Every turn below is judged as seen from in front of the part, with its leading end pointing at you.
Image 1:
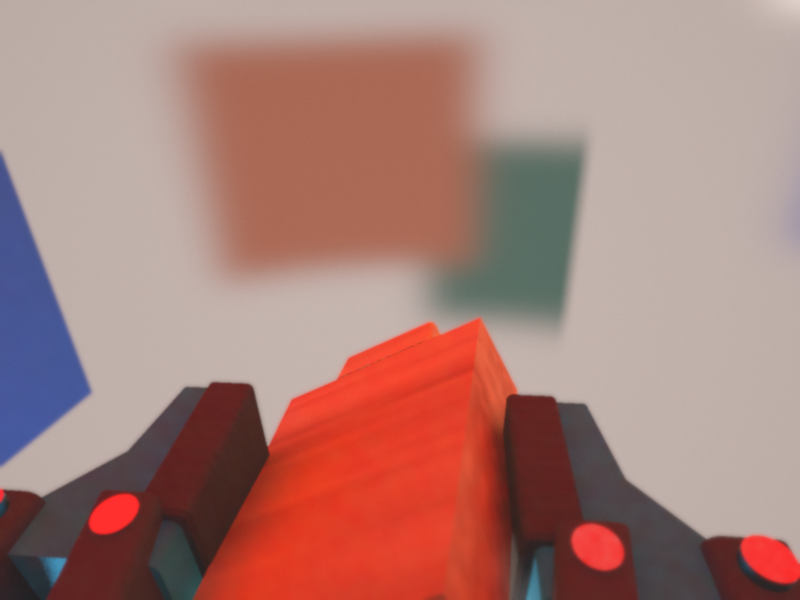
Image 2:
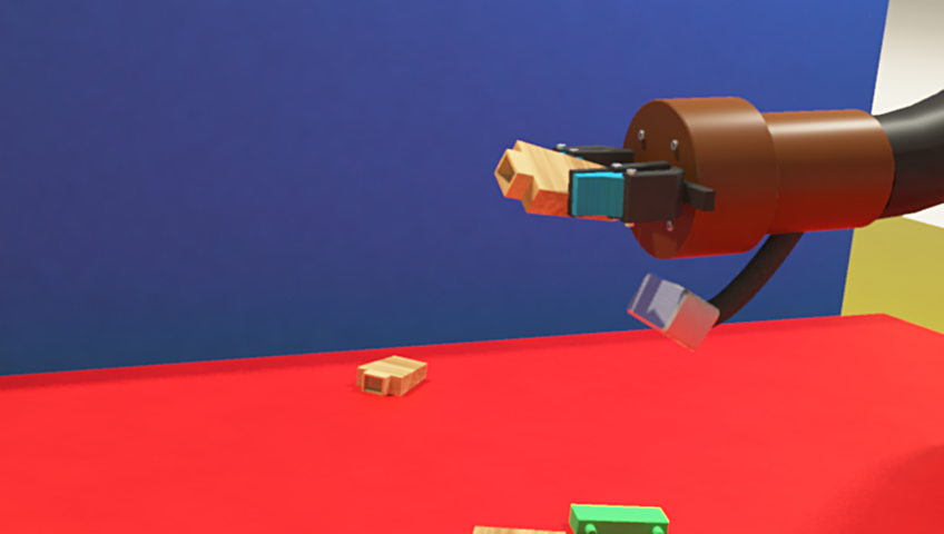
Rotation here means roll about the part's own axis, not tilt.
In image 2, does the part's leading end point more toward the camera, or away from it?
Toward

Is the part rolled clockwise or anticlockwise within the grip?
Clockwise

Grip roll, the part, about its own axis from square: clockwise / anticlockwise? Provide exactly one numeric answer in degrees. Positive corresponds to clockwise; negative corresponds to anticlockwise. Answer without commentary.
28
